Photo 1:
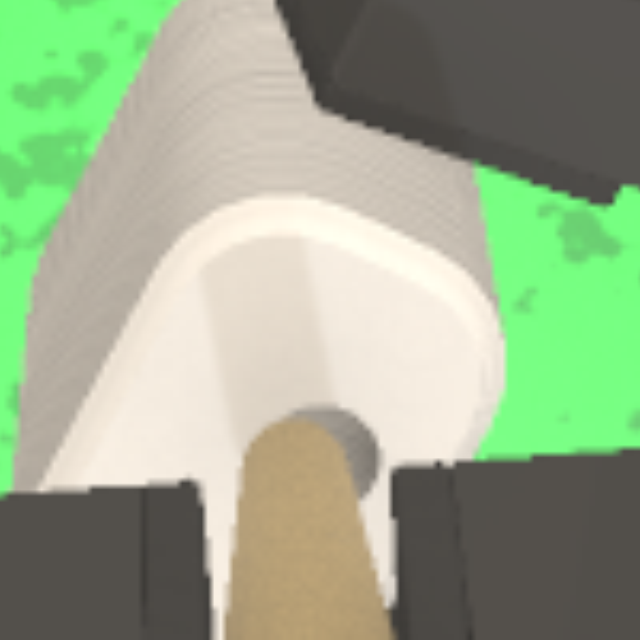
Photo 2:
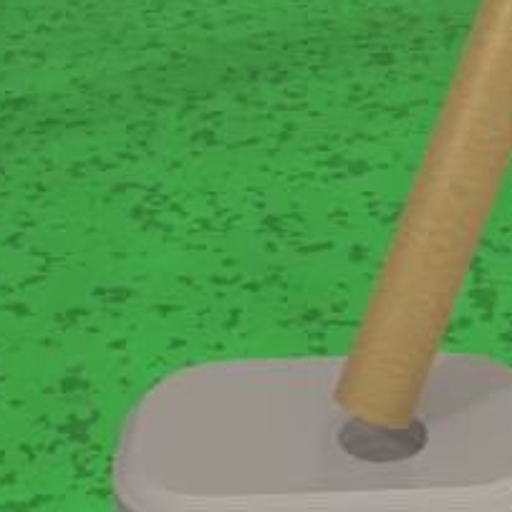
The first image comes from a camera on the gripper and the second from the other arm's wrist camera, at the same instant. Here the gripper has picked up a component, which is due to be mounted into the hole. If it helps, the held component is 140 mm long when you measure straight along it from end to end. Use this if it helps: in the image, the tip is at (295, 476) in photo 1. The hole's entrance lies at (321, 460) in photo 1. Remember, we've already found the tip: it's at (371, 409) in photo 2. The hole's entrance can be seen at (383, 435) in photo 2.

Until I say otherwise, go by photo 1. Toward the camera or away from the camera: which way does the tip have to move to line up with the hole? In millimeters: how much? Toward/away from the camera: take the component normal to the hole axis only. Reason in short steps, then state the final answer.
Photo 1: tip at (295, 476), hole at (321, 460)
Photo 2: tip at (371, 409), hole at (383, 435)
Let g be the gap along the axis, d the offset away from photo 1's camera, and s the offset to the right in photo 1
s ≈ -1.6 mm
In photo 1 it looks 0.8 mm out along the axis: 0.51 g + 0.86 d + 0.01 s = 0.8
In photo 2 it looks 2.0 mm out along the axis: 0.84 g - 0.28 d - 0.47 s = 2.0
Solving: g = 1.5 mm, d = 0.1 mm
Answer: 0.1 mm toward

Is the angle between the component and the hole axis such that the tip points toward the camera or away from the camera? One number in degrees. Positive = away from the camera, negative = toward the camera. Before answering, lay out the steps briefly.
If it were straight, the component would be seen about 31° from end-on
It's seen about 4° from end-on
Its tail end leans 31 - 4 = 27° toward the camera, so its tip points away from the camera
Answer: +27
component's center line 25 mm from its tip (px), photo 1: (298, 515)
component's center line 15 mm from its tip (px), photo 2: (438, 231)
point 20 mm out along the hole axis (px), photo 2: (374, 197)
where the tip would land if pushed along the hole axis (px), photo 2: (371, 426)
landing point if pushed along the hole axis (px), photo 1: (294, 462)
